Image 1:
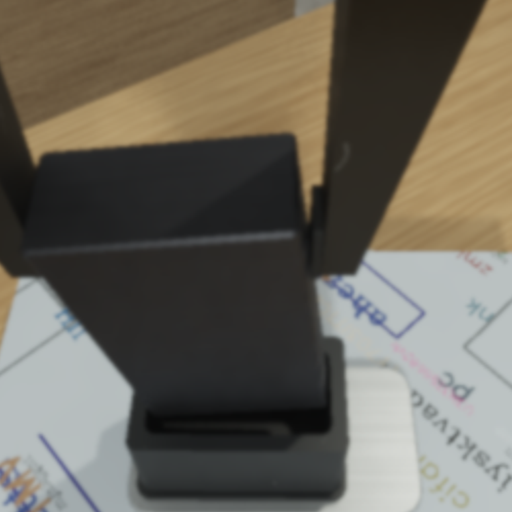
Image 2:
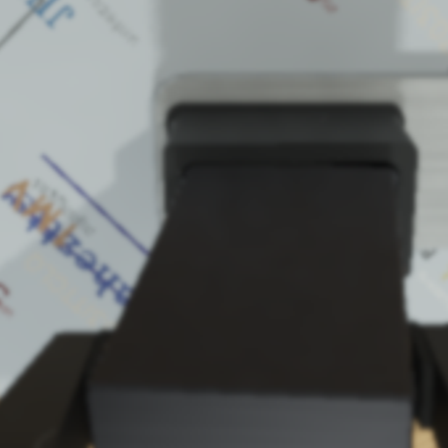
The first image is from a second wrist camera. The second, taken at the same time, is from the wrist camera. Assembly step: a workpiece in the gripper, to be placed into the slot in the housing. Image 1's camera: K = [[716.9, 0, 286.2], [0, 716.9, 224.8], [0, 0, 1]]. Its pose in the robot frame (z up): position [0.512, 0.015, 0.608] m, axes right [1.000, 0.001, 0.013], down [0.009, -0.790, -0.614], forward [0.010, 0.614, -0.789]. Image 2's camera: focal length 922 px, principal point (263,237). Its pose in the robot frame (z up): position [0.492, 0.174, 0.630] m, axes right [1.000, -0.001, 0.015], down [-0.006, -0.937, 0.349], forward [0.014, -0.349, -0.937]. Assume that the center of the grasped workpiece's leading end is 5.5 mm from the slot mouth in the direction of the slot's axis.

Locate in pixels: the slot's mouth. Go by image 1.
(239,390)

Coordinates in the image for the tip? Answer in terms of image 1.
(239,372)

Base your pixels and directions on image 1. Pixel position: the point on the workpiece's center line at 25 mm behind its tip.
(223,336)

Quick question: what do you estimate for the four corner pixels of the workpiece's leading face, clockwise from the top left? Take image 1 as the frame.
(159,342), (321,332), (324,405), (153,414)

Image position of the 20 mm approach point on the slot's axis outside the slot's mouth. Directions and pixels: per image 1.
(237,356)

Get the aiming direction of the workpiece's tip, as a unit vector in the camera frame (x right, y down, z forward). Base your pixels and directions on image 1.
[0.10, 0.53, 0.84]

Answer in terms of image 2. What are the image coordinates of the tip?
(290,210)

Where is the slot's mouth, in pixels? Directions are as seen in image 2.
(290,213)

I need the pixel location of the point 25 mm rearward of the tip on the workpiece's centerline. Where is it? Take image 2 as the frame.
(282,259)

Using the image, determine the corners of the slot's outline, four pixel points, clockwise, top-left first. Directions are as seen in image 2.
(181,162), (399,161), (394,263), (184,264)

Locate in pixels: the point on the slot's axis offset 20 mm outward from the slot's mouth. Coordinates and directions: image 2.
(293,243)

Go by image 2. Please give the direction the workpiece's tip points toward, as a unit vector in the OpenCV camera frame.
[0.10, -0.43, 0.90]

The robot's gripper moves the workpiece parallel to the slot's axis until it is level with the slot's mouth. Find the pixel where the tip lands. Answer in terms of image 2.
(289,203)

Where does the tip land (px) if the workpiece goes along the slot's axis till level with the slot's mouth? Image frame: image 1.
(239,381)

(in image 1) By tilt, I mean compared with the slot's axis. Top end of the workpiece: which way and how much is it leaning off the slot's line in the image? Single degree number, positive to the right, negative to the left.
-7°

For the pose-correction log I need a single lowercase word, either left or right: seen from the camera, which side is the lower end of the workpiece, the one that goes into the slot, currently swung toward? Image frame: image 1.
right

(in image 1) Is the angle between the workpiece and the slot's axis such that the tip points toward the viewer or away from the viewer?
Away

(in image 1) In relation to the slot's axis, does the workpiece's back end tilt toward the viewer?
Yes

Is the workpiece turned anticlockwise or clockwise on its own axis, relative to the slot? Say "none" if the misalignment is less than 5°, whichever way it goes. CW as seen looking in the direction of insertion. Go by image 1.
none

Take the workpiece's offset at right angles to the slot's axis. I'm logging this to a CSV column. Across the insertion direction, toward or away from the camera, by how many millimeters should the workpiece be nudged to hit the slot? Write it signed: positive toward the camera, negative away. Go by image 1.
3

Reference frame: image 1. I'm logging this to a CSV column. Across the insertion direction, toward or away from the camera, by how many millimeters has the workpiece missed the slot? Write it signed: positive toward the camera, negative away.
-3

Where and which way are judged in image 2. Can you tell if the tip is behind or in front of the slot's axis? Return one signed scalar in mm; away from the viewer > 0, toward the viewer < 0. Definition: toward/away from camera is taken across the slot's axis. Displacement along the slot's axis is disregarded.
-3

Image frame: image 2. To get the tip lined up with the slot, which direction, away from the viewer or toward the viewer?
Away
